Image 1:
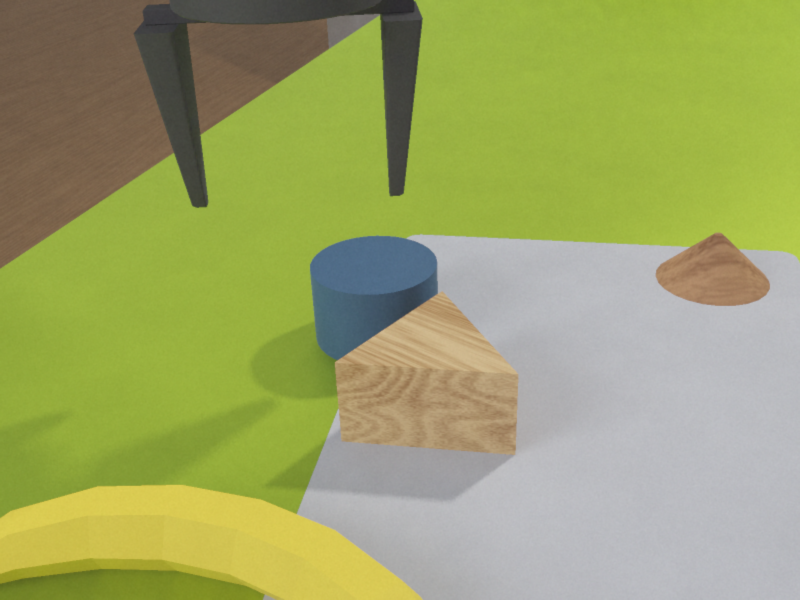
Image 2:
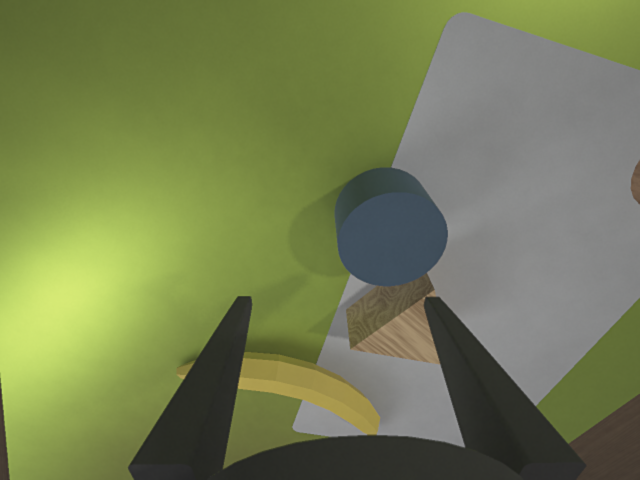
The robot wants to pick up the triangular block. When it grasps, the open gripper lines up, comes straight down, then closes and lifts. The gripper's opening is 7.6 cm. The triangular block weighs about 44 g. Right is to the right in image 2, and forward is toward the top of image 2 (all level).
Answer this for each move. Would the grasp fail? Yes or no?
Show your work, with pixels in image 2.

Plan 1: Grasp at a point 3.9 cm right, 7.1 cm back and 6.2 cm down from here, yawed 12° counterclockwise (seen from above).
Open fingertips: (333, 326) and (441, 310)
Their height above the table: 1.1 cm
Way in: clear.
The fingers overlap it by 2.7 cm from their tips.
Width at the pads: 5.8 cm
Once gripped, the pads press on it head-on.
Weight: about 44 g
Center of mass: (403, 316), 1.2 cm horizontally from the middle of where it's gripped
The pads can hold that.
Answer: No
